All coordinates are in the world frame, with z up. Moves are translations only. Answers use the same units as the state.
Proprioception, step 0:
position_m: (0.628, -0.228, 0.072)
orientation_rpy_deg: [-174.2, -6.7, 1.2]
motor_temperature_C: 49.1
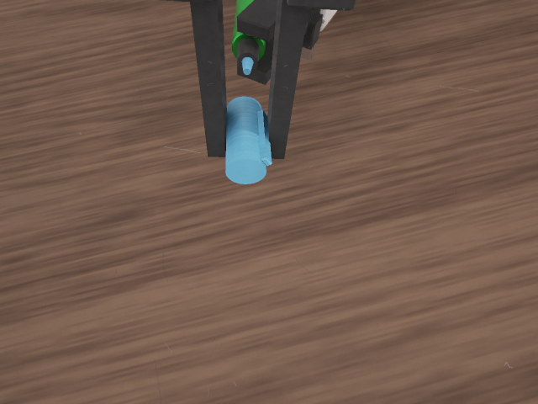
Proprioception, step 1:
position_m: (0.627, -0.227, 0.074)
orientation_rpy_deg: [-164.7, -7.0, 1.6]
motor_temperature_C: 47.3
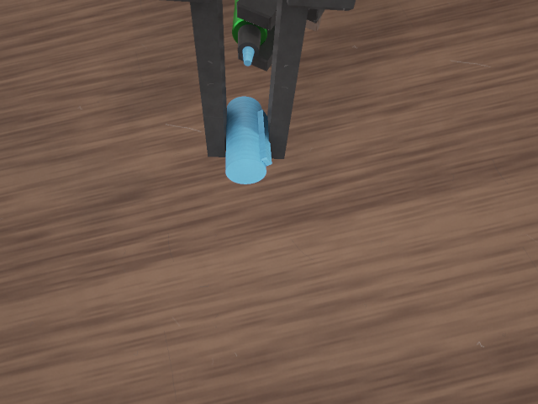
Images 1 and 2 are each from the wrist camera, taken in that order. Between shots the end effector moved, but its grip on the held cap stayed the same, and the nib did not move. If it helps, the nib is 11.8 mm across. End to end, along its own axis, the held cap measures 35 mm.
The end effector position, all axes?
(0.627, -0.227, 0.074)
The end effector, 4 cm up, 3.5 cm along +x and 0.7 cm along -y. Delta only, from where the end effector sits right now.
(0.035, -0.007, 0.040)
